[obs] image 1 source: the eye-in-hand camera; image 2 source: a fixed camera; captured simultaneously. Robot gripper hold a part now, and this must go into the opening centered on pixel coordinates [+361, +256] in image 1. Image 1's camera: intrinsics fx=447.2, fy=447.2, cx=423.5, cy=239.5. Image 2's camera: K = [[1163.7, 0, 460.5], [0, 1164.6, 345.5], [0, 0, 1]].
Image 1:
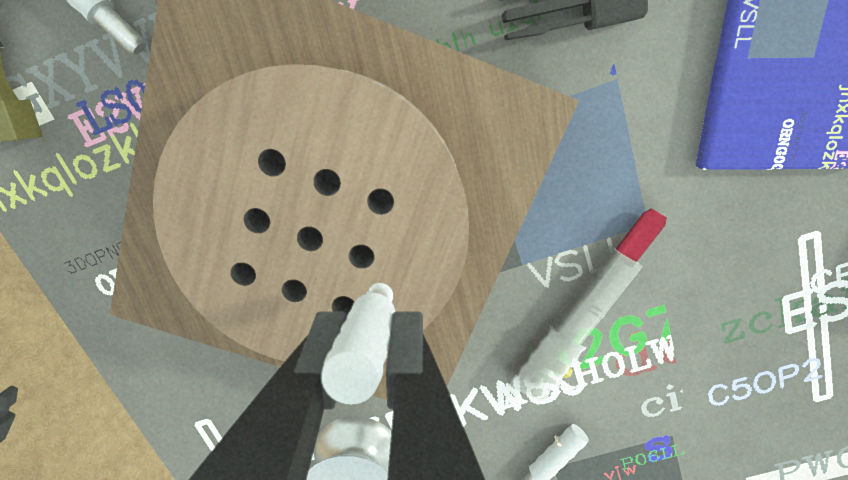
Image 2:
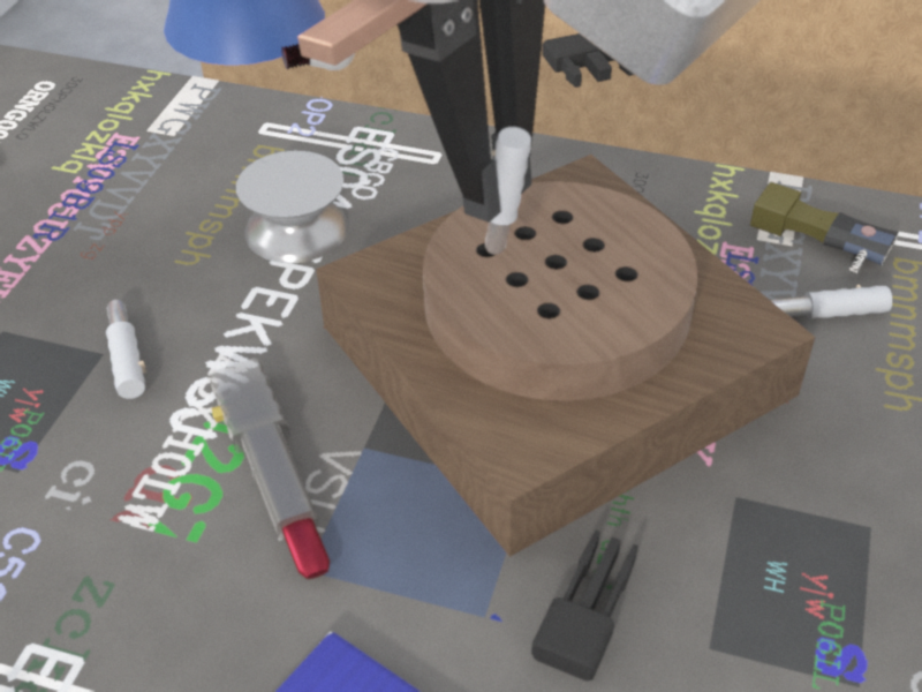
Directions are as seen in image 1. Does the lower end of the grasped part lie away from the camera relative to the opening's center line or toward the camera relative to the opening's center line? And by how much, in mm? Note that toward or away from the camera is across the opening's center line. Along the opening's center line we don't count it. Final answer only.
Away, 1.8 mm

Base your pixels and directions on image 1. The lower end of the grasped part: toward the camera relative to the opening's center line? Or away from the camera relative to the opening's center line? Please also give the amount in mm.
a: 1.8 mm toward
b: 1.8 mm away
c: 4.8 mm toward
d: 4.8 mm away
b

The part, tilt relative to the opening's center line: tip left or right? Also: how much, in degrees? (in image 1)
Right, 3 degrees

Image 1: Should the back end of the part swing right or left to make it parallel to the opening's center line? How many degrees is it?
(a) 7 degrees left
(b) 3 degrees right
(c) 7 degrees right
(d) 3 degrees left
b

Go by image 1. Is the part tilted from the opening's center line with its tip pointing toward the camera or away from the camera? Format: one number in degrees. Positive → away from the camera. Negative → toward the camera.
8

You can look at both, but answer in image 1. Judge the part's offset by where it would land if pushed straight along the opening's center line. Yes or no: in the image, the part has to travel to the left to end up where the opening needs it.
Yes

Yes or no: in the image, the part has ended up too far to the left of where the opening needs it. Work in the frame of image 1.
No
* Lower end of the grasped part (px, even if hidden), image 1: [380, 293]
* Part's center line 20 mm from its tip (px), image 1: [371, 319]
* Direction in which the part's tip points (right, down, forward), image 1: [0.02, -0.19, 0.98]
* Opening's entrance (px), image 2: [517, 279]
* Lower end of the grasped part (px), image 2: [494, 248]
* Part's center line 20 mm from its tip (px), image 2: [502, 204]
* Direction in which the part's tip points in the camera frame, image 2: [-0.11, 0.64, 0.76]
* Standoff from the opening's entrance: 17.3 mm
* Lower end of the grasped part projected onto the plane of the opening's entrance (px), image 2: [494, 286]
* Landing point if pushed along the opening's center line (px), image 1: [386, 269]
